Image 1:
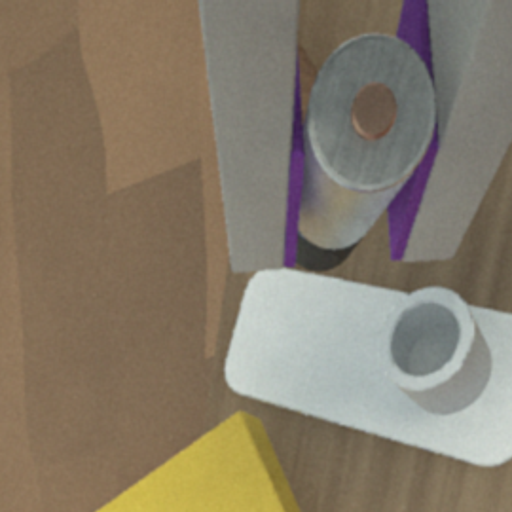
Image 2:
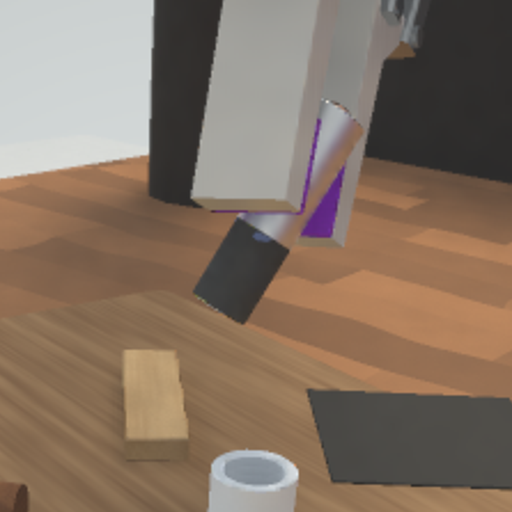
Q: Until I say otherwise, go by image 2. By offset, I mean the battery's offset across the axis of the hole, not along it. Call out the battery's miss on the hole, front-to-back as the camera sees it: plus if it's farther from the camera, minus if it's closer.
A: -2.3 mm
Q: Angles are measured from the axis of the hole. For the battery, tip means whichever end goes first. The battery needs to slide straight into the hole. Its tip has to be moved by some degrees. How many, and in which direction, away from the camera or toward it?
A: 15.6 degrees, away from the camera.
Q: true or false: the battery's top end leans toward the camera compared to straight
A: false
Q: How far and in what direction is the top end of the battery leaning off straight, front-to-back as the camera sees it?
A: 15.6° away from the camera
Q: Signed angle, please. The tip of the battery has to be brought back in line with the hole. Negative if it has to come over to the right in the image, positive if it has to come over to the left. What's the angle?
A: -27.7°
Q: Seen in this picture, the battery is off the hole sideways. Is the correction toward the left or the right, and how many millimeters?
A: Toward the right, 12.0 mm
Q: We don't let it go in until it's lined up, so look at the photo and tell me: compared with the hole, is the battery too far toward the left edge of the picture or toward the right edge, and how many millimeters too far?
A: Toward the left edge, 12.0 mm
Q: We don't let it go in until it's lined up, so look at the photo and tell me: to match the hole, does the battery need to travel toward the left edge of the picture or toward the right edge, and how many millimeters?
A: Toward the right edge, 12.0 mm
